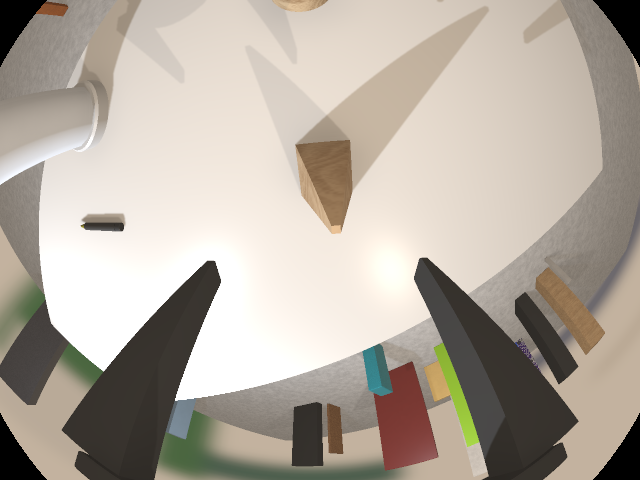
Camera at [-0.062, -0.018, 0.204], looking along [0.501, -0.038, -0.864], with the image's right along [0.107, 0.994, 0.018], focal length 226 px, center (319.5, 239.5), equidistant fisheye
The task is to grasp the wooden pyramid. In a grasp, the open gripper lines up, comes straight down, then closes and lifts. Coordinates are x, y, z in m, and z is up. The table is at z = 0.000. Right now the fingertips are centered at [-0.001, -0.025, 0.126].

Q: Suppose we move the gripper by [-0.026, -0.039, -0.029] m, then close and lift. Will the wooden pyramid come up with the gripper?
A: No.
